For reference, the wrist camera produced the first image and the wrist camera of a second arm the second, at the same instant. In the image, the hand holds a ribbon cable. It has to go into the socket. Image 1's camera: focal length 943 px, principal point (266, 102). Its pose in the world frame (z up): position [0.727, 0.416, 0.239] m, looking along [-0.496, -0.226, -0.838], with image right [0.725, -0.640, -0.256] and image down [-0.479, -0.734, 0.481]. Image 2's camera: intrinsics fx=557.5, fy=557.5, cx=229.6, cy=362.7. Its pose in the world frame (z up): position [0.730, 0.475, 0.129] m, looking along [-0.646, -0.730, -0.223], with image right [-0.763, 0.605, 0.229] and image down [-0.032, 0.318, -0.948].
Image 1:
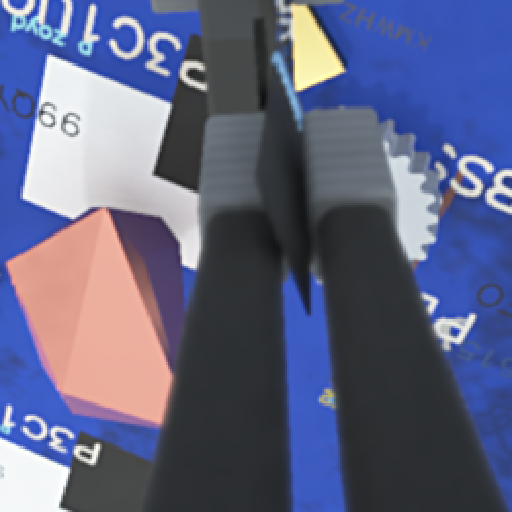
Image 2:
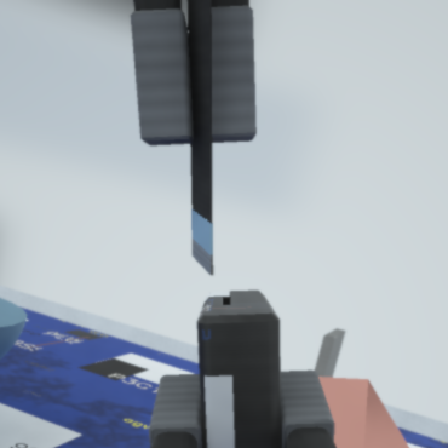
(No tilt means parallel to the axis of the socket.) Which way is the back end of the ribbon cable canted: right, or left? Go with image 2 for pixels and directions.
It's canted right.
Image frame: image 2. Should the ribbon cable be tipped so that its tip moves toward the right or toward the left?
Its tip should move toward the right.
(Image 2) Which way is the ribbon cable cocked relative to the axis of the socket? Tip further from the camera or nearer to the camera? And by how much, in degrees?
further, 13°
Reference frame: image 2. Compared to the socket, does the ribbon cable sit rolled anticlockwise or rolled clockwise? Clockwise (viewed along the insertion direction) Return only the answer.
anticlockwise
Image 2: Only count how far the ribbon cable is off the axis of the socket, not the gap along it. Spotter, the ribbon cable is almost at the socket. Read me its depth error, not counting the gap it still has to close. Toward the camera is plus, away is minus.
-0.9 mm
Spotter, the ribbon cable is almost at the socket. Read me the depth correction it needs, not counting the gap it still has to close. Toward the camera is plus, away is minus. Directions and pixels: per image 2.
+0.9 mm
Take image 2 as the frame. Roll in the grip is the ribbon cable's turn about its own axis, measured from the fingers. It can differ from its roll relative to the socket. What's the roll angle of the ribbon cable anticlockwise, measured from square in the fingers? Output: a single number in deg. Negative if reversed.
17
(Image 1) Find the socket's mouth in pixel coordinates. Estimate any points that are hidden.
(262, 66)
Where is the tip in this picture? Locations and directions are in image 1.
(294, 92)
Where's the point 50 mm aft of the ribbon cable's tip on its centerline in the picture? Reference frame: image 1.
(284, 234)
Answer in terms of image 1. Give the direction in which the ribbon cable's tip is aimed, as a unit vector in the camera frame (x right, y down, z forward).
[0.05, -0.29, 0.96]
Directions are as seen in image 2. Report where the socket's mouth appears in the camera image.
(226, 300)
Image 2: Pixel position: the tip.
(202, 265)
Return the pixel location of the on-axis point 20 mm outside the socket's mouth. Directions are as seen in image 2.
(222, 199)
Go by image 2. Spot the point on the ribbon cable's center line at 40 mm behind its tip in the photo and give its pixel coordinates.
(199, 39)
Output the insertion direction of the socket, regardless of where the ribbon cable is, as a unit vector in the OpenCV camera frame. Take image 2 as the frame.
[0.03, 0.98, 0.22]
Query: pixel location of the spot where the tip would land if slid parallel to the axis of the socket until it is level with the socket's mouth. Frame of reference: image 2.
(203, 301)
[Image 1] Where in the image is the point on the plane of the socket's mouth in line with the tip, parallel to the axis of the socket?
(292, 69)
